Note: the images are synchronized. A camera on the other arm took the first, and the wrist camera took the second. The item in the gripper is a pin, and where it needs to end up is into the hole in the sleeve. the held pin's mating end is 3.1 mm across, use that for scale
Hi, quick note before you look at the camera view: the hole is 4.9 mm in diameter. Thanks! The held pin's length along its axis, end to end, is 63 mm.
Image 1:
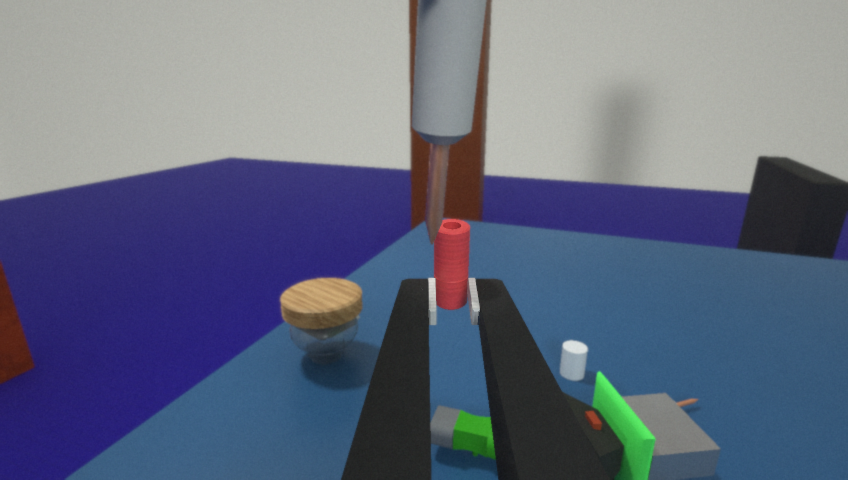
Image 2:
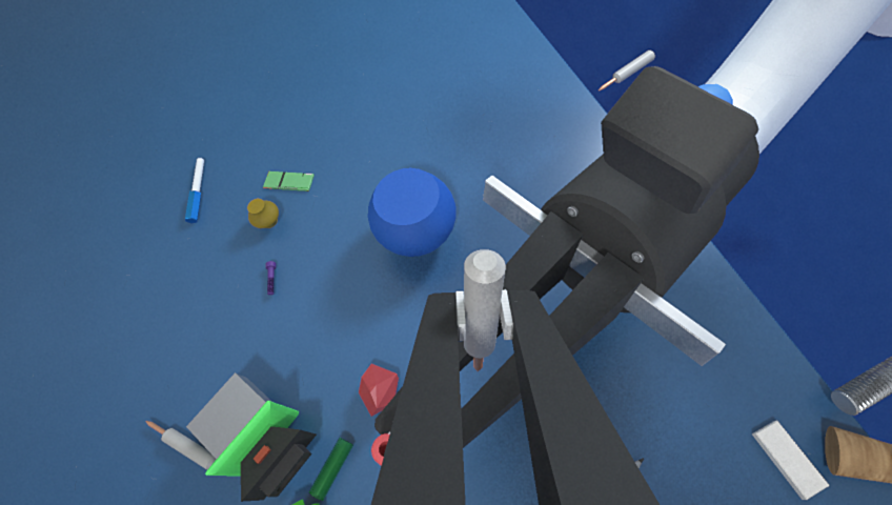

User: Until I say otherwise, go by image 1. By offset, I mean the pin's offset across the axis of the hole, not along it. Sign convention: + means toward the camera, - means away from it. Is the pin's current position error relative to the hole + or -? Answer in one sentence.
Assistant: The error is +.
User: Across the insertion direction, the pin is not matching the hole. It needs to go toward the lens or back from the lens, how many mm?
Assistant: Back from the lens, 37.7 mm.
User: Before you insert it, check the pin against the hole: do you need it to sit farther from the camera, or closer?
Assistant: Farther
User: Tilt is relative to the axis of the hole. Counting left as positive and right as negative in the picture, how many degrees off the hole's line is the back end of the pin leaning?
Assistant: -4°
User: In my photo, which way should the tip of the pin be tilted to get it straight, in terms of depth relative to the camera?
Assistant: Toward the camera
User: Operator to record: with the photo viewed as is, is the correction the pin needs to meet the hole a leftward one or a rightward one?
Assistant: Rightward
